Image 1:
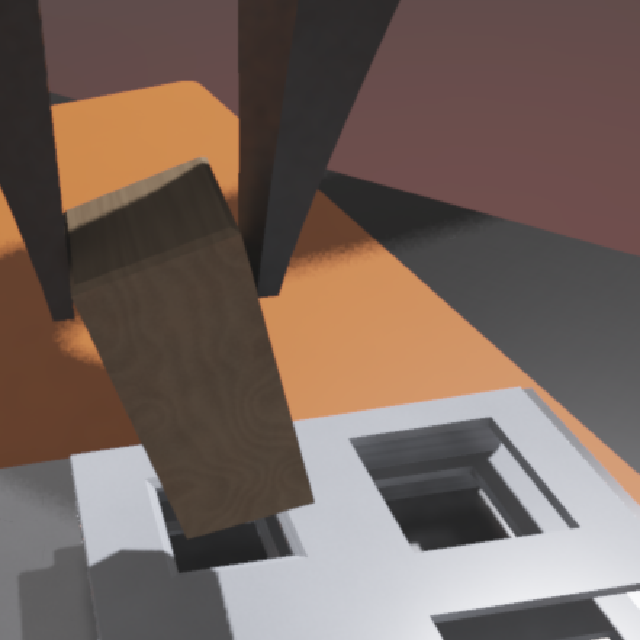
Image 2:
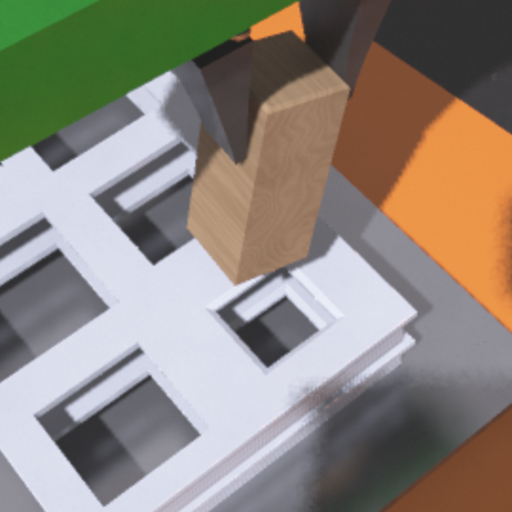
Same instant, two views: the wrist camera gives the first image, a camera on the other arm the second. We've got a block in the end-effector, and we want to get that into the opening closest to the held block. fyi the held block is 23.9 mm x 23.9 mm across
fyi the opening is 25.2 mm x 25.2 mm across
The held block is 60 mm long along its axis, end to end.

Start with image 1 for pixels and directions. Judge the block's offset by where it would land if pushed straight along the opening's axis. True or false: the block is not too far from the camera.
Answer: True
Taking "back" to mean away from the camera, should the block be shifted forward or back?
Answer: back
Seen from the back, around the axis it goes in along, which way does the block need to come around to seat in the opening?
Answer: Counterclockwise
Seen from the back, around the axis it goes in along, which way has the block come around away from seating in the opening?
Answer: Clockwise
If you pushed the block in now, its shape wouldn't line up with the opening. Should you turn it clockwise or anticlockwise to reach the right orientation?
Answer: Turn it anticlockwise.
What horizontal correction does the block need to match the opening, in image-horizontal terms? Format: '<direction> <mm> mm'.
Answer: left 2.8 mm
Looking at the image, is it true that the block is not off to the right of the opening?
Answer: No
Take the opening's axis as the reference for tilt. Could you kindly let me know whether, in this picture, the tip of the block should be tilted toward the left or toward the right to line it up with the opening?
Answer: The tip should be tilted toward the left.
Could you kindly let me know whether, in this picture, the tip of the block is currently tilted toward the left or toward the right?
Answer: The tip is tilted toward the right.
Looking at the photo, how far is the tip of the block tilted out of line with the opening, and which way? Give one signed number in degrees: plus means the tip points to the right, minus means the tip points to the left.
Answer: 15.5°
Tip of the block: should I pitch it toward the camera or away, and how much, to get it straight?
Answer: Toward, 4.8°
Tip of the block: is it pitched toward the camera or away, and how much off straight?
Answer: Away, 4.8°
